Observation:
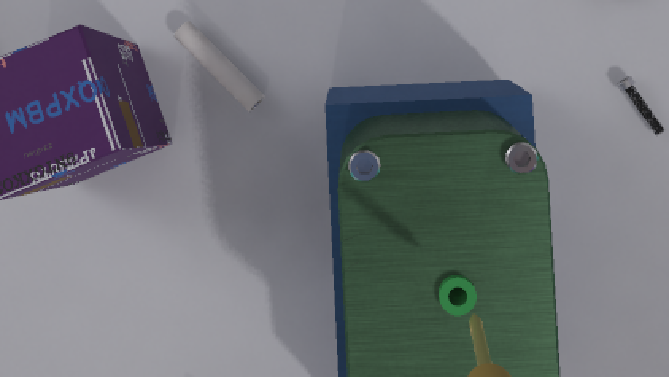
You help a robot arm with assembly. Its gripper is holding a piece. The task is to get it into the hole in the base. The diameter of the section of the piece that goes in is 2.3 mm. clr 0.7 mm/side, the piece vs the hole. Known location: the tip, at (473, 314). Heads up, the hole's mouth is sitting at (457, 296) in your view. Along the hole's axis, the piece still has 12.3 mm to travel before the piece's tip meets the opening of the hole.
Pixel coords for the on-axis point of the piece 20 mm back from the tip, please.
(485, 367)

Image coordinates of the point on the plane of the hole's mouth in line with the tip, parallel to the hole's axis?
(464, 288)

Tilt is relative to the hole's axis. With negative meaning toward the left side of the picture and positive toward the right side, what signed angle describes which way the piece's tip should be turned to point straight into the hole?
-3°

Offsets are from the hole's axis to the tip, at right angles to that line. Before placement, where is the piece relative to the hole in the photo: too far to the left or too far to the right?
It's too far to the right.

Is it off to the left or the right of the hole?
right

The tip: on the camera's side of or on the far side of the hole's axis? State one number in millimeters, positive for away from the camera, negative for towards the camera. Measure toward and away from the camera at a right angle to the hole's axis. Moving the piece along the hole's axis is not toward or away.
-1.1

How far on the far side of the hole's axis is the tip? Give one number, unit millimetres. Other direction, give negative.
-1.1
